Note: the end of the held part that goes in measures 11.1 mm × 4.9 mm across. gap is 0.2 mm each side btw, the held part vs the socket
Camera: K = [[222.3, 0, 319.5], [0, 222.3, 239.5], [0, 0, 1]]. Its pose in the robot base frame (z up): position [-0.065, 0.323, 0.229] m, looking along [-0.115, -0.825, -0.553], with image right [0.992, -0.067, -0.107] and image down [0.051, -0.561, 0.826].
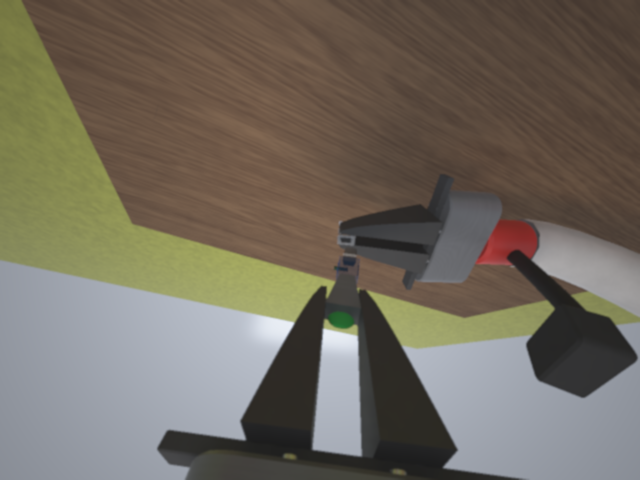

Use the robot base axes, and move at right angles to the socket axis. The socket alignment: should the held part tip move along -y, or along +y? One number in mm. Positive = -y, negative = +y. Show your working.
Move right ≈ -4.8 mm, along [1.00, 0.03, -0.02]
Move to the far side ≈ -0.5 mm, along [0.04, -0.90, 0.43]
y: -4.8 × 0.03 + -0.5 × -0.9 = 0.3 mm
So: -0.3
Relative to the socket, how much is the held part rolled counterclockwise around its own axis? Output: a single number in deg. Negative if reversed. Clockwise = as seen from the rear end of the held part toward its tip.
0
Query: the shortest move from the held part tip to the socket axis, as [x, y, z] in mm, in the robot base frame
[-4.8, 0.3, -0.1]
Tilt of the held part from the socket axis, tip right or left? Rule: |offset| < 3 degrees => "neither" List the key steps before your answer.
Tip at [351, 247]
50 mm back along its center line: [345, 287]
If it were straight, that would be at [351, 285]
The difference has a component of 5.5 px left
At about 1.4 px/mm, that's 5.5 / 1.4 = 3.9 mm
Its rear end leans asin(3.9 / 50) = 4° that way, so its tip points right
So: right
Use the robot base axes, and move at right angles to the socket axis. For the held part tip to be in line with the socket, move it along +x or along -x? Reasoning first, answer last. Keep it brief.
Move right ≈ -4.8 mm, along [1.00, 0.03, -0.02]
Move to the far side ≈ -0.5 mm, along [0.04, -0.90, 0.43]
x: -4.8 × 1.0 + -0.5 × 0.04 = -4.8 mm
So: -x
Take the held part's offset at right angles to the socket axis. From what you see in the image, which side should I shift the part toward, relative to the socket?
The left
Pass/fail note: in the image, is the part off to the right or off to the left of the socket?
Off to the right
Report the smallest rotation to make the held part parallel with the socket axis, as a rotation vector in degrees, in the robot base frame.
[-3, 4, -2]
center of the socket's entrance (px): [346, 240]
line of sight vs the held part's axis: 35 degrees
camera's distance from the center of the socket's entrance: 21.4 cm
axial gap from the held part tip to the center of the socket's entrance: 12.2 mm
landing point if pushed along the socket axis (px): [351, 241]
